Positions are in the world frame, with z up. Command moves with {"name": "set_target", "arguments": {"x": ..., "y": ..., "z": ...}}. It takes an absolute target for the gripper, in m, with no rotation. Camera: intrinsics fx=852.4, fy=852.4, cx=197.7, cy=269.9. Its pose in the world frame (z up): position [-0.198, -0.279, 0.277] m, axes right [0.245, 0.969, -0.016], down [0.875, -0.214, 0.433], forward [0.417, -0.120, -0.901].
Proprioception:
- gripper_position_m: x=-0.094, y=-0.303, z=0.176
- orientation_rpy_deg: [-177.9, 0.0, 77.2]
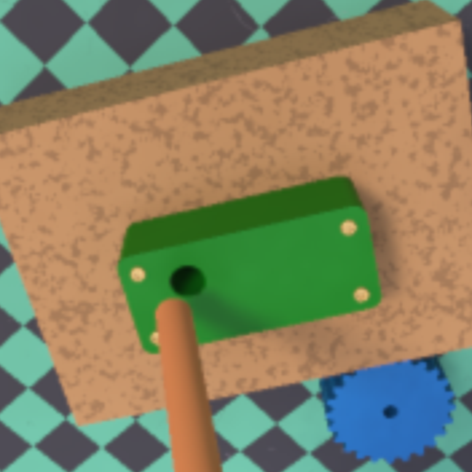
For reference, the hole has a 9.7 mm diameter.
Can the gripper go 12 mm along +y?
{"name": "set_target", "arguments": {"x": -0.094, "y": -0.291, "z": 0.176}}
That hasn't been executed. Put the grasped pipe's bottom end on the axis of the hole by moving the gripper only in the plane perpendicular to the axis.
{"name": "set_target", "arguments": {"x": -0.094, "y": -0.300, "z": 0.176}}
